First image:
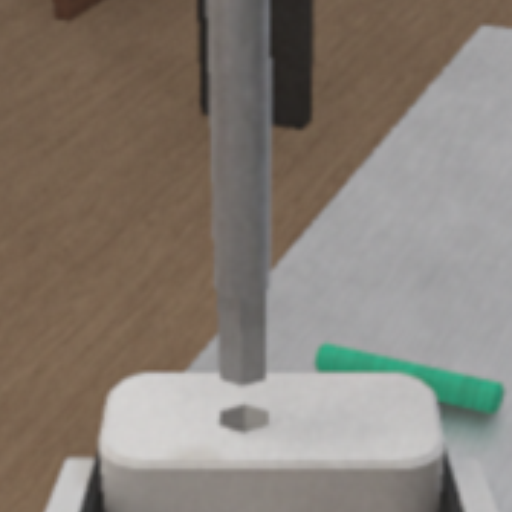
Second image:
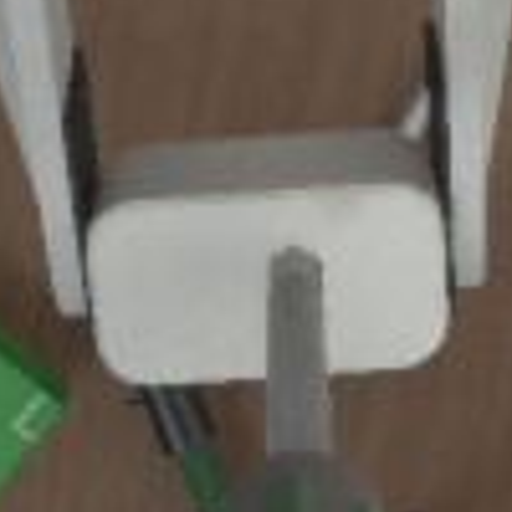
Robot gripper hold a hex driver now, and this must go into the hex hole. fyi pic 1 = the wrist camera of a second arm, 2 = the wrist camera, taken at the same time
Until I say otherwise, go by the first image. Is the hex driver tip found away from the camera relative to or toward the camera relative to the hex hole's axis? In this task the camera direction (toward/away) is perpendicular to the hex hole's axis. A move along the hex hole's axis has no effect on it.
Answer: Toward
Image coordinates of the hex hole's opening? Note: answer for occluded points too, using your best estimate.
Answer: (243, 418)
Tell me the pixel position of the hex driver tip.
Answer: (243, 375)
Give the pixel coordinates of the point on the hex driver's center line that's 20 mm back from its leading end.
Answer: (240, 188)
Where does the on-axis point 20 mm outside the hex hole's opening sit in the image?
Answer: (241, 243)
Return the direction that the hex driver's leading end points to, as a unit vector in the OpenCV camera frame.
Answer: [0.00, 0.82, 0.57]
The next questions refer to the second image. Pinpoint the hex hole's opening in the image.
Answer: (296, 277)
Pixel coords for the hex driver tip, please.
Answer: (294, 269)
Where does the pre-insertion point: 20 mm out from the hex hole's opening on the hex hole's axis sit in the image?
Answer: (298, 344)
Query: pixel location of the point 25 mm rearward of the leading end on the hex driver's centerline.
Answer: (296, 356)
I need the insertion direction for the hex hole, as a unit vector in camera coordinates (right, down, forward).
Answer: [-0.03, -0.46, 0.89]
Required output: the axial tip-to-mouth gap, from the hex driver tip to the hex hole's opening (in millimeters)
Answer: 6.9
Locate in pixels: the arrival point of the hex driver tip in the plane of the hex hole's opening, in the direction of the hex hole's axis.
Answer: (293, 248)
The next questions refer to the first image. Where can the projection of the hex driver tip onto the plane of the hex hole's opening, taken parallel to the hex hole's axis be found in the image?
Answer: (244, 433)
